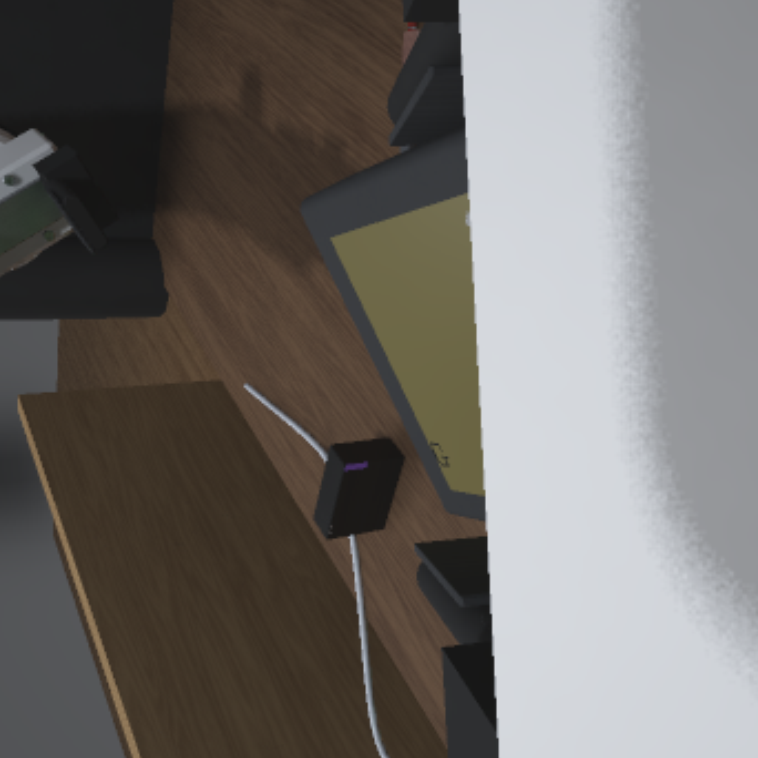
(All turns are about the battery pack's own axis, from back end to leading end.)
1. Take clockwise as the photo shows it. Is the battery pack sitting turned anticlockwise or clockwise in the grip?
Anticlockwise
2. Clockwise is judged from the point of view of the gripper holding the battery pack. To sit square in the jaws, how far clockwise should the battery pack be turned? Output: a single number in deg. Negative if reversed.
25
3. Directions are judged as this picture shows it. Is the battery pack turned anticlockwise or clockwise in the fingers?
Anticlockwise
